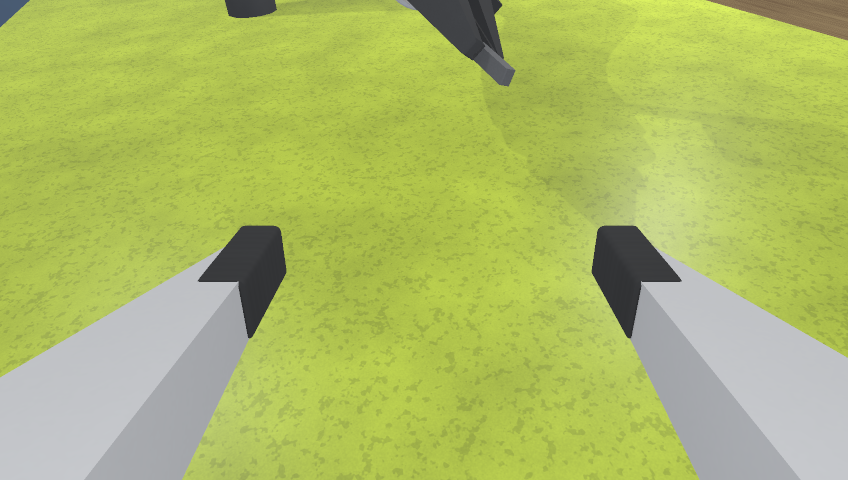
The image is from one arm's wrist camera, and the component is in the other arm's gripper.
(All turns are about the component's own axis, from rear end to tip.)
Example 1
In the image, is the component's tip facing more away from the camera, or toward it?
toward

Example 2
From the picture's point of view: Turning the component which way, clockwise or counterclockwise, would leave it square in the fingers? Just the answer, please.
clockwise

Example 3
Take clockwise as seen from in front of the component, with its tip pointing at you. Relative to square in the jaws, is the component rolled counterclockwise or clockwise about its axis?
counterclockwise
